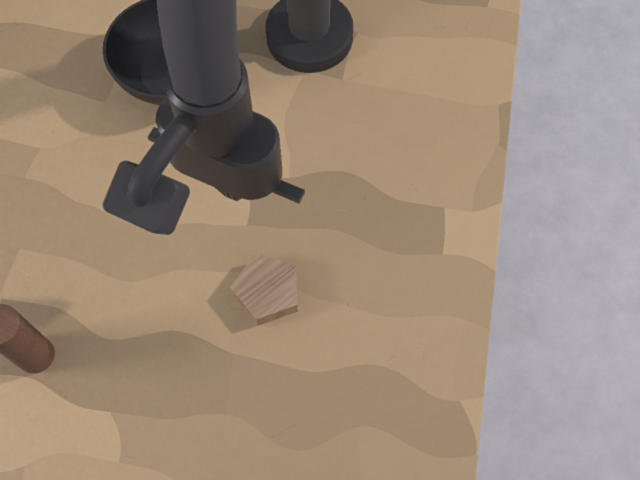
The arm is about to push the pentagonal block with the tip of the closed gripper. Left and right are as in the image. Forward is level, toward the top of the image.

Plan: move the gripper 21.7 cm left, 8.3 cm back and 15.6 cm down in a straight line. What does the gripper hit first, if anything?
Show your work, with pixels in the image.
Path of the gripper's tip: [232, 196] to [6, 353]
Height above the table: 12.4 cm to -3.2 cm
After 20.5 cm, the body of the gripper hits the cylinder at [9, 306].
Answer: The cylinder
